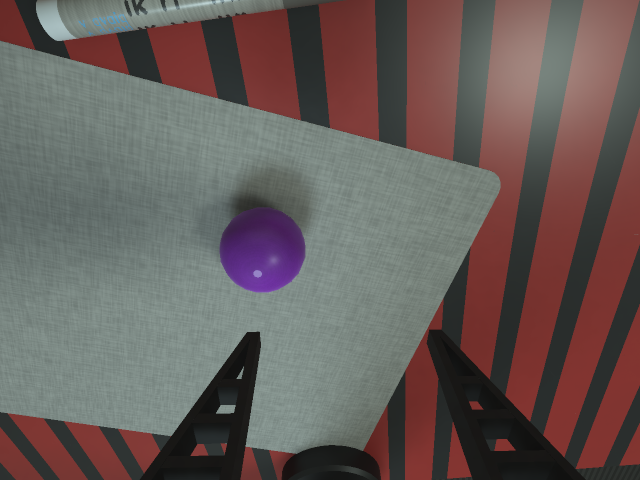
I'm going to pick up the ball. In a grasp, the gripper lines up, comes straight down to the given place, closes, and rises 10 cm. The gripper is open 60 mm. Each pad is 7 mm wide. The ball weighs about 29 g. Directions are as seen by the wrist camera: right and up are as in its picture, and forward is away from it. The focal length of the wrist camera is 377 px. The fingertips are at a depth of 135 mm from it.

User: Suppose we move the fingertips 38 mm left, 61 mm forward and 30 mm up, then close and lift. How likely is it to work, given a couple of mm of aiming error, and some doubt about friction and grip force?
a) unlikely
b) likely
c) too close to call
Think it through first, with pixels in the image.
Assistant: Open fingertips: (205, 249) and (321, 248)
Their height above the table: 28 mm
Way in: clear.
The fingers overlap it by 17 mm from their tips.
Width at the pads: 42 mm
Once gripped, the pads press on it about 10° from head-on.
Weight: about 29 g
Center of mass: (263, 249), 4 mm horizontally from the middle of where it's gripped
The pads can hold that.
Answer: b

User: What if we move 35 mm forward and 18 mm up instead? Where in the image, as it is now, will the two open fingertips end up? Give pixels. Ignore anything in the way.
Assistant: (272, 277) and (405, 276)

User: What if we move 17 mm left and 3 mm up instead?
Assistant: (213, 329) and (380, 327)

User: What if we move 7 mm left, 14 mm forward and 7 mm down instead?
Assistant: (248, 347) and (399, 345)

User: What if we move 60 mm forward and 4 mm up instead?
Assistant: (278, 301) and (394, 299)
